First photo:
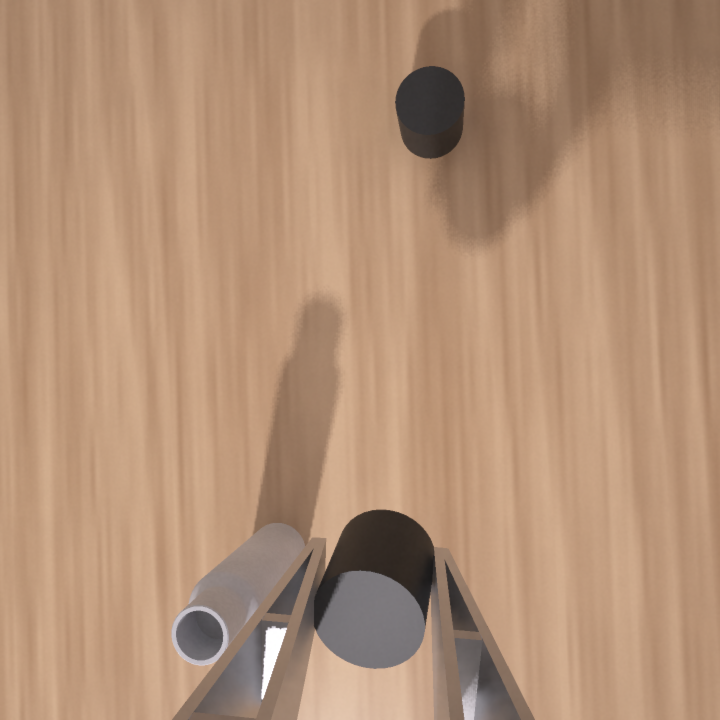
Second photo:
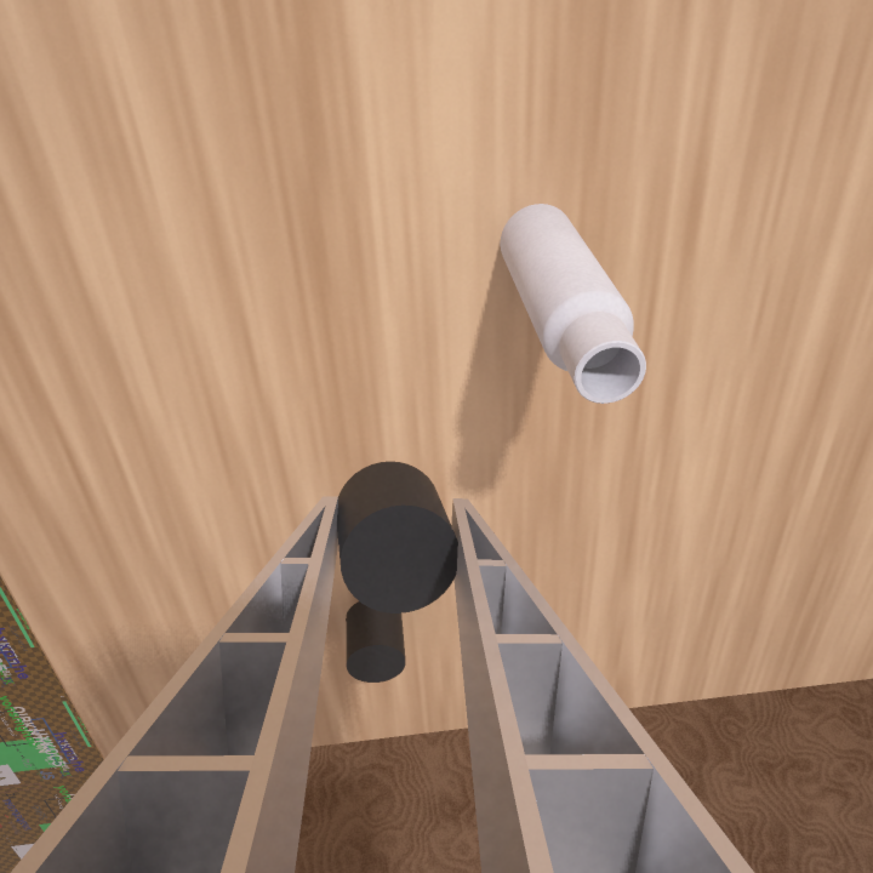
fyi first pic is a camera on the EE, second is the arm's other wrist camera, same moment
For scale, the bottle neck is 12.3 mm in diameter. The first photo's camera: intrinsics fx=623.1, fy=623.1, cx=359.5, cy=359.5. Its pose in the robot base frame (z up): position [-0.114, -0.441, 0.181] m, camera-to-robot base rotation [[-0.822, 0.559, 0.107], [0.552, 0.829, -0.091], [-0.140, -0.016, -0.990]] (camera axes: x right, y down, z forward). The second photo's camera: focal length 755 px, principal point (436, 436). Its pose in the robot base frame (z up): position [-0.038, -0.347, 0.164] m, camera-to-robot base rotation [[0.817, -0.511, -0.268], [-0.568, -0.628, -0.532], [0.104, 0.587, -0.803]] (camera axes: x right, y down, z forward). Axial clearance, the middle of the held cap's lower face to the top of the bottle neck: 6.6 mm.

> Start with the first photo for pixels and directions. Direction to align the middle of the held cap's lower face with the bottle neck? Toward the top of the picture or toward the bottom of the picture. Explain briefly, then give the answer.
Leading end at (386, 552), bottle neck at (199, 635)
Gap along the axis ≈ 6.6 mm
Pushed straight on, it lands at (389, 542)
Its miss has a component of 102.7 px toward the top of the picture
Scale that way ≈ 5.06 px/mm
Offset = 102.7 / 5.06 = 20.3 mm
=> Down
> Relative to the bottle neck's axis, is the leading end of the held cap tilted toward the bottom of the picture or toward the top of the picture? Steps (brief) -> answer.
Leading end at (386, 552)
10 mm back along its center line: (377, 586)
If it were straight, that would be at (380, 569)
The difference has a component of 17.6 px toward the bottom of the picture
At about 5.96 px/mm, that's 17.6 / 5.96 = 3.0 mm
Its tail end leans asin(3.0 / 10) = 17° that way, so its leading end points toward the top of the picture
=> Up
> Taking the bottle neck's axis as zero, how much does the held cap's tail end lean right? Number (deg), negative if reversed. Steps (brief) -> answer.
Leading end at (386, 552)
10 mm back along its center line: (377, 586)
If it were straight, that would be at (380, 569)
The difference has a component of 4.0 px left
At about 5.9 px/mm, that's 4.0 / 5.9 = 0.7 mm
Its tail end leans asin(0.7 / 10) = 4° that way, so its leading end points right
=> -4
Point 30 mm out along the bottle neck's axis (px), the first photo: (123, 717)
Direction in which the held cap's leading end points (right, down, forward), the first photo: [0.20, -0.28, 0.94]
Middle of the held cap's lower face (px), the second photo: (388, 509)
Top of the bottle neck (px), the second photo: (610, 373)
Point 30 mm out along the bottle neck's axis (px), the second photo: (674, 488)
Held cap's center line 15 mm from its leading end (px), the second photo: (398, 549)
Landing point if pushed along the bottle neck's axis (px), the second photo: (386, 485)
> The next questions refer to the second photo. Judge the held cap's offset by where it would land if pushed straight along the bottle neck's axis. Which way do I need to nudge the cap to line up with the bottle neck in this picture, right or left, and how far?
Right, 42.6 mm
